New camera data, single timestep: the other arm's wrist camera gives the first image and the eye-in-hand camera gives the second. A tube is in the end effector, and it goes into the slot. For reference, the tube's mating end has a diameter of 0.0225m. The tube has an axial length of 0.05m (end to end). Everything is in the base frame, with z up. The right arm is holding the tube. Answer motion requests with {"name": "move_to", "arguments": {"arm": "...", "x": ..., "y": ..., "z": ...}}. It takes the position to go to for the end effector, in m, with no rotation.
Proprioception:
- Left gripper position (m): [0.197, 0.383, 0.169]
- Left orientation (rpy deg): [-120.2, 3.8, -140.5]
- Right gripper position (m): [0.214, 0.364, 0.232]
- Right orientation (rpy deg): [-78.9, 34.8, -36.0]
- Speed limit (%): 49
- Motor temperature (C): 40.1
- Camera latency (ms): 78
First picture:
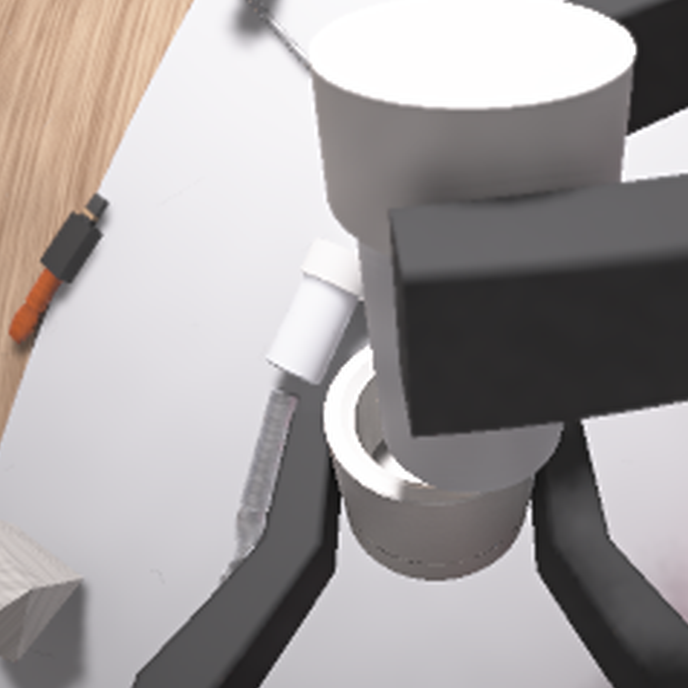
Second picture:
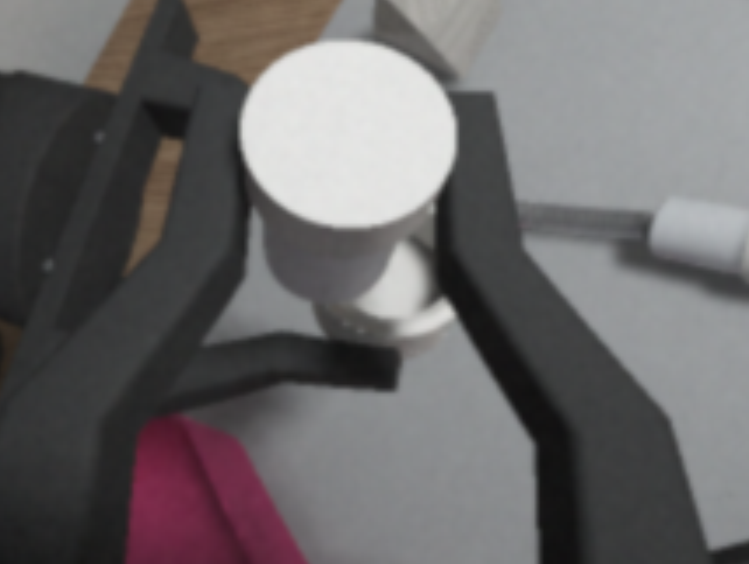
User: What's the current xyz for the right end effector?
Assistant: [0.214, 0.364, 0.232]
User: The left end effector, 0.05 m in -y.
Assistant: {"name": "move_to", "arguments": {"arm": "left", "x": 0.197, "y": 0.333, "z": 0.169}}
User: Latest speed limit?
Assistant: 49%
